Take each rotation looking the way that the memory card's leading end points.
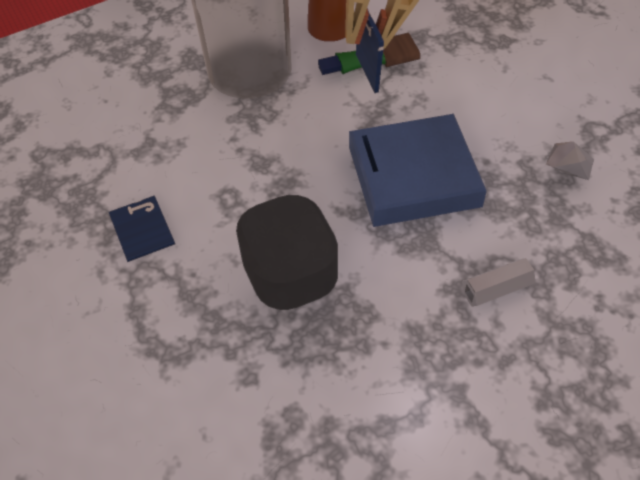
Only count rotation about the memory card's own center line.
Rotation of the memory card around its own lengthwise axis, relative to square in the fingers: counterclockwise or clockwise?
counterclockwise
